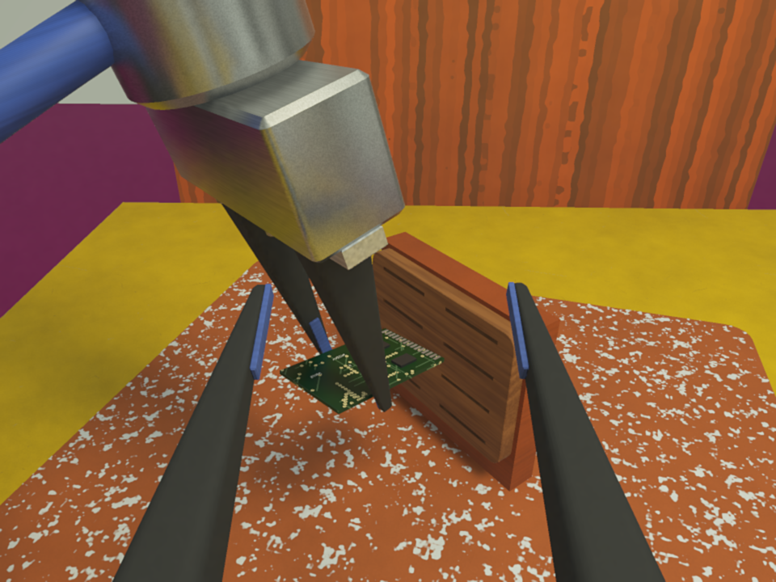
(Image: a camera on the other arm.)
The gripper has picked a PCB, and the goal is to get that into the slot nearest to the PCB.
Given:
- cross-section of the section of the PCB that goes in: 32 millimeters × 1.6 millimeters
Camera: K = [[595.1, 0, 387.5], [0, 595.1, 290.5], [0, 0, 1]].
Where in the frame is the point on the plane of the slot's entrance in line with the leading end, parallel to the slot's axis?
x=470, y=319
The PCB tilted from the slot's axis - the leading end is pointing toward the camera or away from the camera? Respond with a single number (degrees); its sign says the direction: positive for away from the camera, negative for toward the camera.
+11
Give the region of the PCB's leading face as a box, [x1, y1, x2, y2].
[385, 328, 444, 361]
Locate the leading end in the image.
x=413, y=344
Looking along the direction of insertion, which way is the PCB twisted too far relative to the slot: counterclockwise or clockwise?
counterclockwise
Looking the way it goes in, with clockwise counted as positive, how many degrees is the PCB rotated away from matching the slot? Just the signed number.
-4
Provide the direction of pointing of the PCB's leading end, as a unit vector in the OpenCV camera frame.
[0.71, -0.24, 0.67]
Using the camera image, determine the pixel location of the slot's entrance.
x=470, y=325
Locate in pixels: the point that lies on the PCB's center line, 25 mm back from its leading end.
x=367, y=364
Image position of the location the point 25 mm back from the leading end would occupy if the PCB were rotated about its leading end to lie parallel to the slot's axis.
x=361, y=366
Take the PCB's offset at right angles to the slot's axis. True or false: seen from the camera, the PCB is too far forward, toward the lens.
True
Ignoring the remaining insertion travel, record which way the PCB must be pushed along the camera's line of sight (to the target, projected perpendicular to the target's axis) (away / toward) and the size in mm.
Away, 2 mm
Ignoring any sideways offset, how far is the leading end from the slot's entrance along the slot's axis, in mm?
31 mm
